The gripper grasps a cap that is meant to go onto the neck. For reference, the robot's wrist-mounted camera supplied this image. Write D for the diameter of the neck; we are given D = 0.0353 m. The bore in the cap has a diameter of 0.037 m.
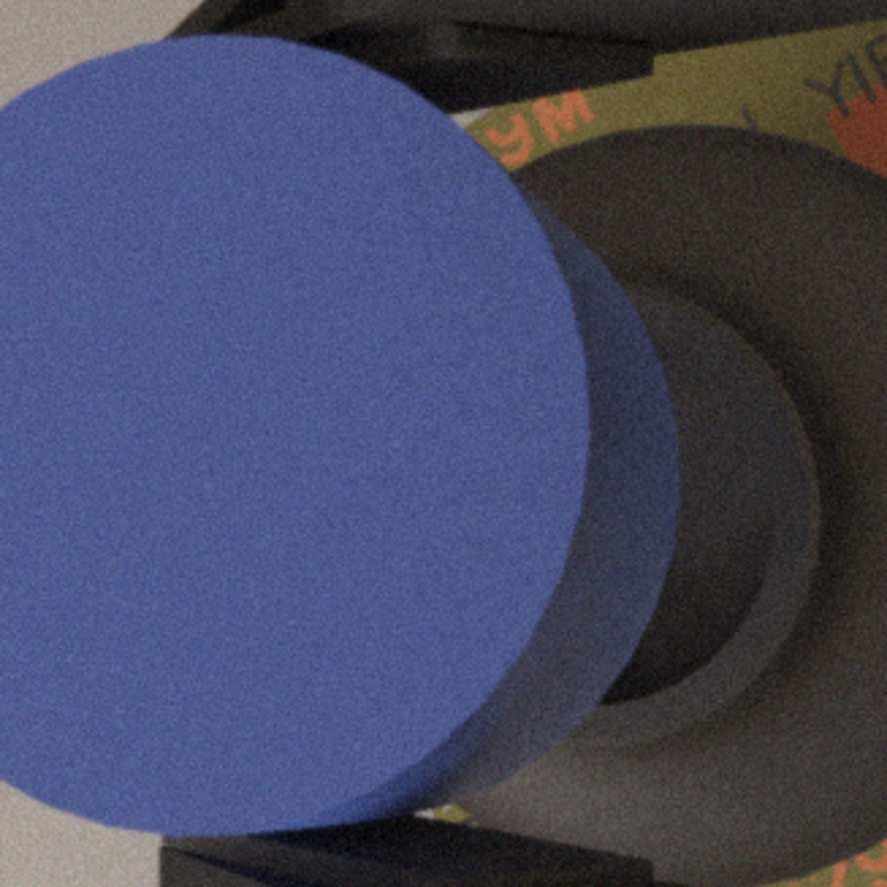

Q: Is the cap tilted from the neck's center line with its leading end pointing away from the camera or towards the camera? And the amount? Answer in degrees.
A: Away, 6°
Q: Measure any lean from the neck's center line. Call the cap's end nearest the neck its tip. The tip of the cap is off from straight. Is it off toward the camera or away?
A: away
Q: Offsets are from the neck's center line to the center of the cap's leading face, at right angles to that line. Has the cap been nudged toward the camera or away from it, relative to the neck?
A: Away from it
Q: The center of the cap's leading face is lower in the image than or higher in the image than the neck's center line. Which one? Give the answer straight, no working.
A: Higher
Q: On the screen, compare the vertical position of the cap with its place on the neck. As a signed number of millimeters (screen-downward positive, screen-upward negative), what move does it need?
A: +2.6 mm
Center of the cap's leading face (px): [346, 483]
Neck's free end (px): [584, 513]
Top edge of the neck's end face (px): [576, 288]
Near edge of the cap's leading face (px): [680, 474]
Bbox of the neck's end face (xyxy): [375, 289, 807, 737]
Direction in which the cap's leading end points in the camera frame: [0.28, 0.10, 0.96]
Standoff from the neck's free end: 39.6 mm
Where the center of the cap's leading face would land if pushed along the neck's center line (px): [536, 480]
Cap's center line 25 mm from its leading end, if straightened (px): [177, 485]
